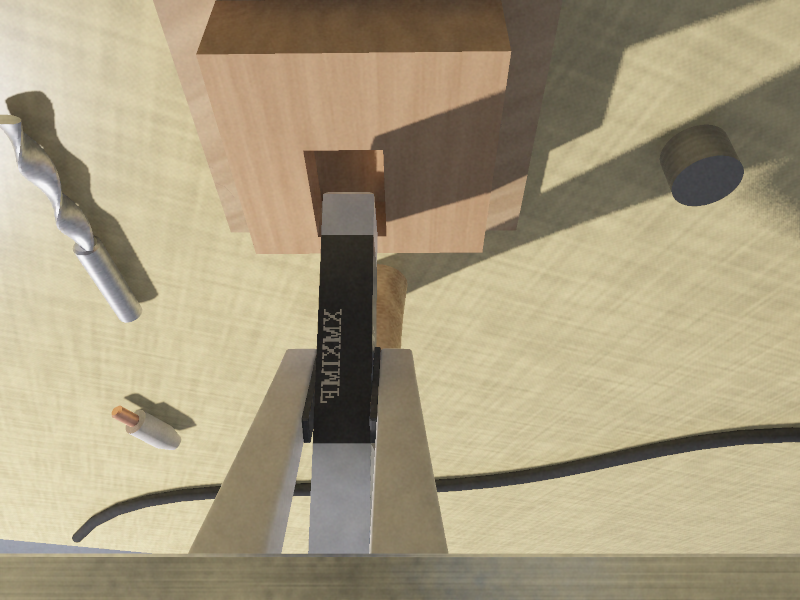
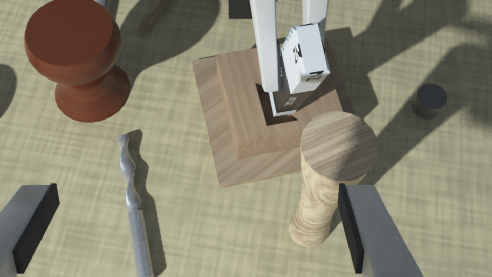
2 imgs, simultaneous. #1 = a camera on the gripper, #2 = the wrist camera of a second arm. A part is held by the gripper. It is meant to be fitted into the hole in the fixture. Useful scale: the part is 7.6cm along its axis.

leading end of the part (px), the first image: (352, 211)
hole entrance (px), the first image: (348, 196)
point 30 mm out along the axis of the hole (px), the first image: (339, 310)
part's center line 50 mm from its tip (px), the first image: (346, 456)
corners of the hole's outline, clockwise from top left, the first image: (303, 150), (383, 149), (386, 236), (318, 237)
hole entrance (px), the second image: (276, 101)
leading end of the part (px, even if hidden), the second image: (279, 96)
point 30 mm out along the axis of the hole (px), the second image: (281, 66)
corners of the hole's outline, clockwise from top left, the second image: (255, 82), (285, 77), (298, 120), (266, 125)
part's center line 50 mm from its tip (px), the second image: (298, 68)
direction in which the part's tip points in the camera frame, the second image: [-0.09, 0.15, 0.98]
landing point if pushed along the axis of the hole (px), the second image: (278, 101)
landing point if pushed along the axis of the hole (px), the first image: (353, 197)
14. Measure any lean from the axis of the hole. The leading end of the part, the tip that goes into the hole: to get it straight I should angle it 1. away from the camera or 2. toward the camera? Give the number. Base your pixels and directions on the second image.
2
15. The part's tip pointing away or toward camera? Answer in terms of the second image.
away
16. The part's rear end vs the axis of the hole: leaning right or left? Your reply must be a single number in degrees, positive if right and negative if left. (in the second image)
7
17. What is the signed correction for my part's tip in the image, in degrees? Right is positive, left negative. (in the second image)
7°
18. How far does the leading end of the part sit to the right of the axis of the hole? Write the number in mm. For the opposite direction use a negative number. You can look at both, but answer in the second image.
1.1
